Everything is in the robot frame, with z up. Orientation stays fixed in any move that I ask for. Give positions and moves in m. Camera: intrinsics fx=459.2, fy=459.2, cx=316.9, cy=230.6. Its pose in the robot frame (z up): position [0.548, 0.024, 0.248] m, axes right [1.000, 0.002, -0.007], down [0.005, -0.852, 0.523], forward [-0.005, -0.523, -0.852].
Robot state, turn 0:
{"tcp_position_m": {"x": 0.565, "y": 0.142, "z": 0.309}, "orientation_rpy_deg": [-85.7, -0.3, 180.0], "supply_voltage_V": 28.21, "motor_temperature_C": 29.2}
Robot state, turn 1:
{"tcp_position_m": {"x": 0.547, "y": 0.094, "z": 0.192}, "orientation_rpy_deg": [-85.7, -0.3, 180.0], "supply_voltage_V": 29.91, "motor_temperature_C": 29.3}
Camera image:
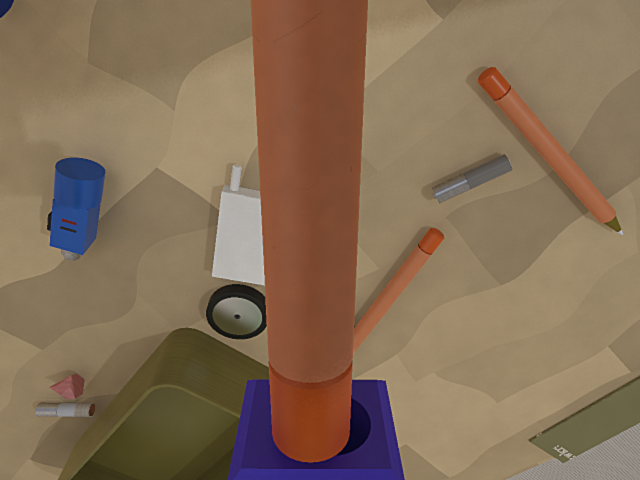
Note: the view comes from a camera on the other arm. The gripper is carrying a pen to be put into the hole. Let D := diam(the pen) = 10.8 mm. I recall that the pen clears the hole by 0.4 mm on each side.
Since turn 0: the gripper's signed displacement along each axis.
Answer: {"x": -0.018, "y": -0.048, "z": -0.117}
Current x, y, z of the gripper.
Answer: {"x": 0.547, "y": 0.094, "z": 0.192}
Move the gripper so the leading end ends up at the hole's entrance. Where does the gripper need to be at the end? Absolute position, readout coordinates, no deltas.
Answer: {"x": 0.550, "y": 0.093, "z": 0.190}
